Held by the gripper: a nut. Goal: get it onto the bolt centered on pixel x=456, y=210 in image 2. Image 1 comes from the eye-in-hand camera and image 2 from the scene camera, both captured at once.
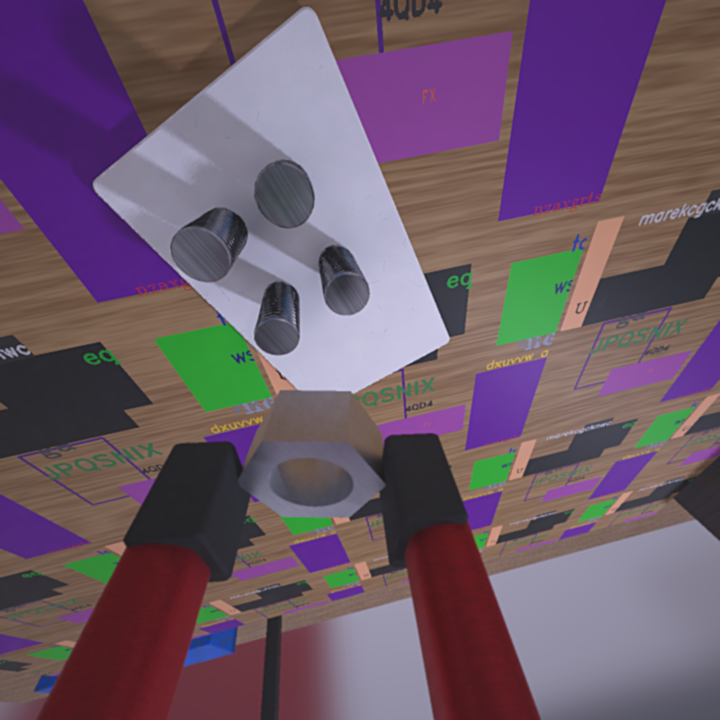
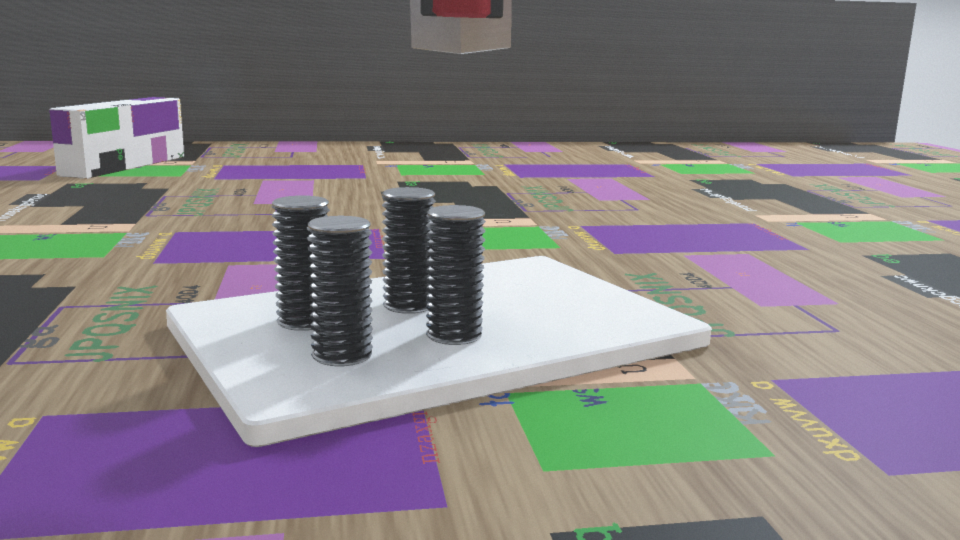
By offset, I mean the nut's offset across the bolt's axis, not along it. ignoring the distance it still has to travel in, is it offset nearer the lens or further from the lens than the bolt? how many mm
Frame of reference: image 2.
further from the lens, 12.3 mm
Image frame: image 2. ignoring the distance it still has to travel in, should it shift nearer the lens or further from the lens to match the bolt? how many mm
nearer the lens, 12.3 mm
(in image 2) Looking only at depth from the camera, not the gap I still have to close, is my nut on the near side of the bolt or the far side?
It's on the far side.
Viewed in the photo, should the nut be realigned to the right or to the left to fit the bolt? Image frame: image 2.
Left
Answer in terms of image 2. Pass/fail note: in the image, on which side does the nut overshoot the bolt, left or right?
Right
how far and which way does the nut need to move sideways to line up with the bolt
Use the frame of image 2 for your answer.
0.7 mm left
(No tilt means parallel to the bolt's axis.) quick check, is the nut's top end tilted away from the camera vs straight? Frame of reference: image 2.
no
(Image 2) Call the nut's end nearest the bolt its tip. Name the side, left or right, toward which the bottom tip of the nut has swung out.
right
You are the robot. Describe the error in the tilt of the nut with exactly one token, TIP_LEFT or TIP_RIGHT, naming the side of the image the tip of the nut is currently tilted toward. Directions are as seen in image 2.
TIP_RIGHT
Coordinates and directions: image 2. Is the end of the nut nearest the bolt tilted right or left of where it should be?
right
